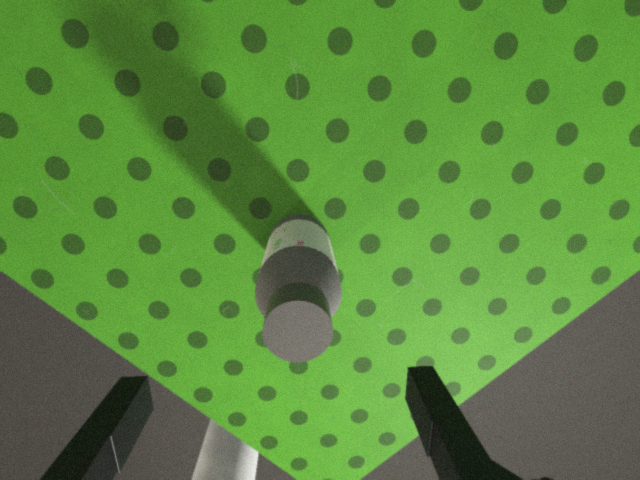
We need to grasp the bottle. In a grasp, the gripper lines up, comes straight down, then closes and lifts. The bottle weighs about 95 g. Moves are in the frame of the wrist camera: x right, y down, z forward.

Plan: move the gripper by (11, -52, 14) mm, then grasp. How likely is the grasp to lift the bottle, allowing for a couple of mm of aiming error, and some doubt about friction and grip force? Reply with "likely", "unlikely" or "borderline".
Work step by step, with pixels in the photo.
Open fingertips: (192, 256) and (423, 251)
Their height above the table: 91 mm
Way in: clear.
Between the pads: nothing. They close 3 mm to the side of it.
Answer: unlikely
